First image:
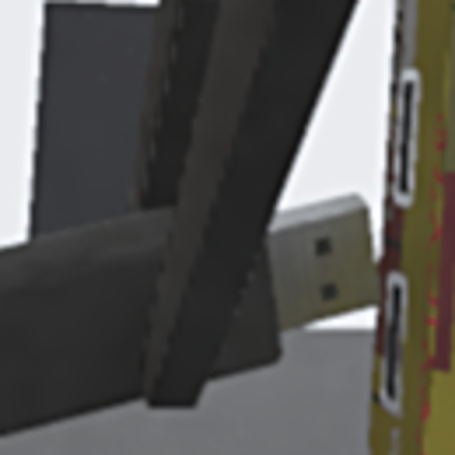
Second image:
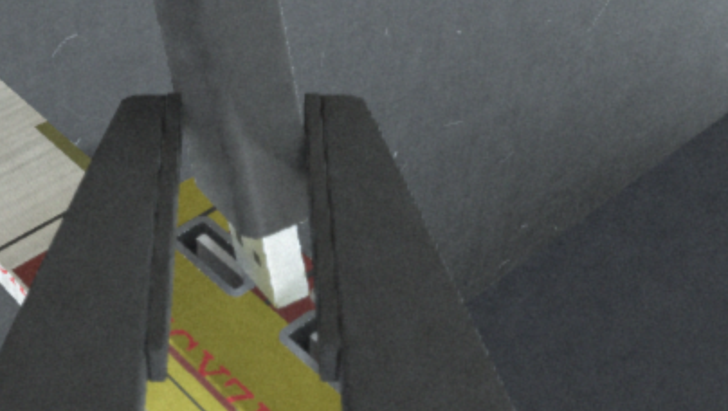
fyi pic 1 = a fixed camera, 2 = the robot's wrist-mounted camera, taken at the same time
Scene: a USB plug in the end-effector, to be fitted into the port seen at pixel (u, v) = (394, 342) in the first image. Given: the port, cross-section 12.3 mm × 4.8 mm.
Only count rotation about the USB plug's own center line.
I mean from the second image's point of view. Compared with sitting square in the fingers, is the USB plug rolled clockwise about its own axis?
no

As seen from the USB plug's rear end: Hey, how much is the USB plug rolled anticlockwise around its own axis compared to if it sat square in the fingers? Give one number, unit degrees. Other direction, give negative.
24
